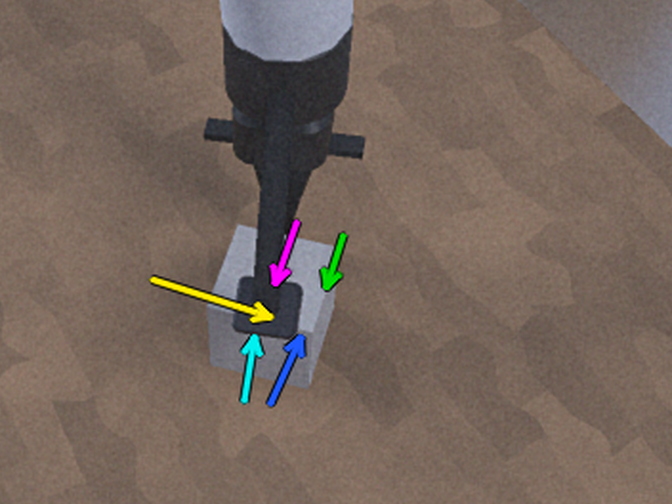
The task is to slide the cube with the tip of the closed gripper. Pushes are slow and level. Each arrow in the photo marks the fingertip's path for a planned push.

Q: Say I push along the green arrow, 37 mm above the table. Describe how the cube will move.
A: It slides, and turns clockwise by about 15° (seen from above).
